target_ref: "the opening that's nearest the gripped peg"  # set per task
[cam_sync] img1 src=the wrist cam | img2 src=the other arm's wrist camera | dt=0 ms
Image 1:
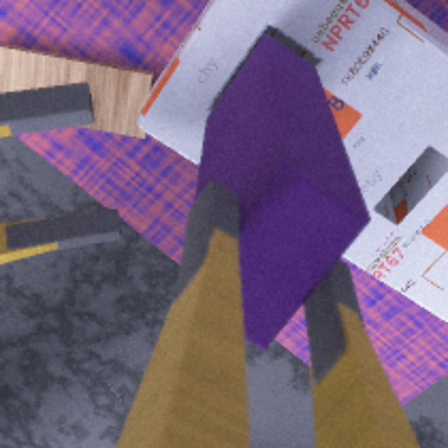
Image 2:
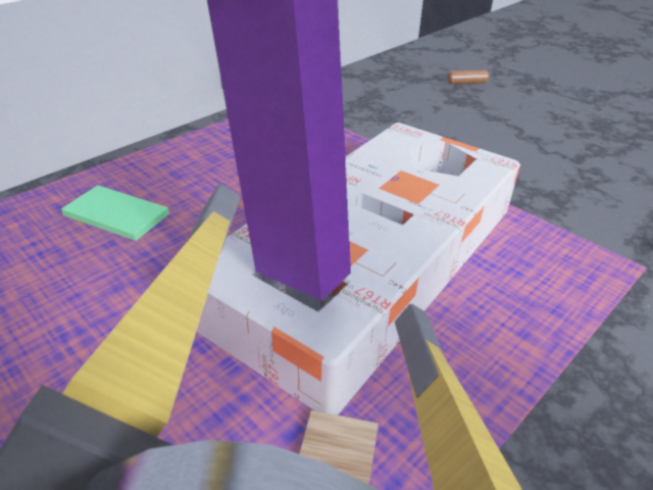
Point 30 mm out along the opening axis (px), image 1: [260, 116]
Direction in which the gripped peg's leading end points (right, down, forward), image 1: [-0.04, -0.41, 0.91]
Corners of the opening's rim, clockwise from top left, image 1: [269, 25], [320, 61], [259, 141], [209, 108]
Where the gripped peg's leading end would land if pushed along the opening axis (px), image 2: [303, 279]
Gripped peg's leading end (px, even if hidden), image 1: [260, 92]

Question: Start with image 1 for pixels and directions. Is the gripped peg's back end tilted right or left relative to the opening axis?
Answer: Right

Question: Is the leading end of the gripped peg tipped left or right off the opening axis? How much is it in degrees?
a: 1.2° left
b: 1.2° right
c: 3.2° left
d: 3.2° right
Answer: c
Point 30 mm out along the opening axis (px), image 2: [298, 224]
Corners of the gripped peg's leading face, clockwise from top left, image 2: [259, 272], [287, 251], [347, 275], [321, 300]
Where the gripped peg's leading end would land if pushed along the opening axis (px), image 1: [261, 89]
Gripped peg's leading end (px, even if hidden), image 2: [302, 274]
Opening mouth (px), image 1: [264, 85]
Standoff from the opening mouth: 3 mm

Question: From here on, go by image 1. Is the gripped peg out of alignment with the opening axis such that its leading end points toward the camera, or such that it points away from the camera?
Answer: Away
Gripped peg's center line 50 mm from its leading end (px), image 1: [264, 136]
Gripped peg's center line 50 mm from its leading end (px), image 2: [291, 175]

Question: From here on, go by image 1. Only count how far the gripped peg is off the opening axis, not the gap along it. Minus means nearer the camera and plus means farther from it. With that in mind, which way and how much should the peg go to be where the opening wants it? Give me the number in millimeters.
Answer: -2 mm

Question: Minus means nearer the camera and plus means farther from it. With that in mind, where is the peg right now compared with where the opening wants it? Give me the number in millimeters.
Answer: +2 mm

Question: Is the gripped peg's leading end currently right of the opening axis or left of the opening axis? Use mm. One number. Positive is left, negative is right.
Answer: 1
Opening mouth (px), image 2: [299, 277]

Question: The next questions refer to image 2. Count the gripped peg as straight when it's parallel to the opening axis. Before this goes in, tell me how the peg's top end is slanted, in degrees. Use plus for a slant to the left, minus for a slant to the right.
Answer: +4.6°

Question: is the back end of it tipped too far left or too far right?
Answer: left
